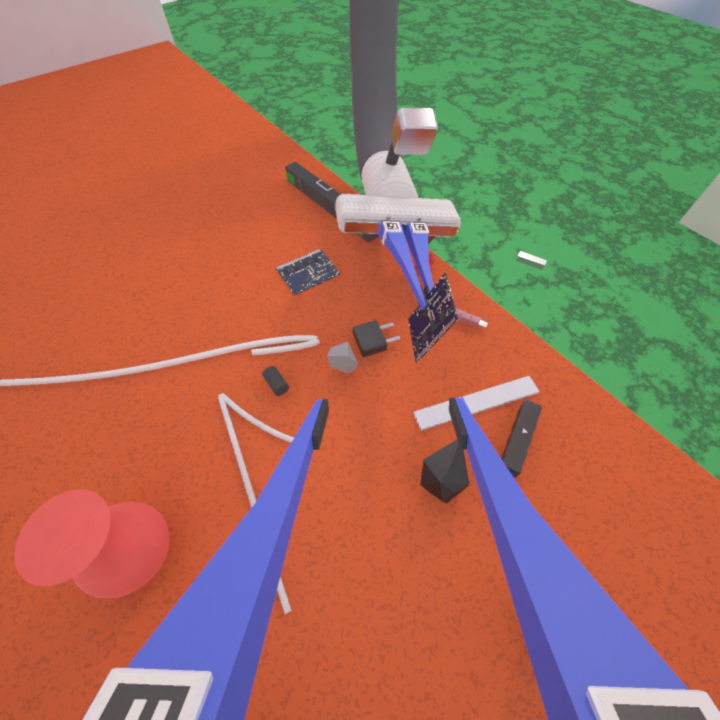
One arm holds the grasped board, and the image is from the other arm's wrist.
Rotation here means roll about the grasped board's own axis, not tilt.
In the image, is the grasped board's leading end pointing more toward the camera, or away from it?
toward
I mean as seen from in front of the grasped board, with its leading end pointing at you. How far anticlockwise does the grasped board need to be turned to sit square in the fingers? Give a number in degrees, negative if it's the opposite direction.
+15
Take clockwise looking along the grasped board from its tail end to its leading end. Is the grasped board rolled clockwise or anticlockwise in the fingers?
anticlockwise
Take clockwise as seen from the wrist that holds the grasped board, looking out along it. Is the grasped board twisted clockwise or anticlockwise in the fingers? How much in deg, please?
15 deg anticlockwise
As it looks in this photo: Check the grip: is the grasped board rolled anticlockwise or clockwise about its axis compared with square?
clockwise
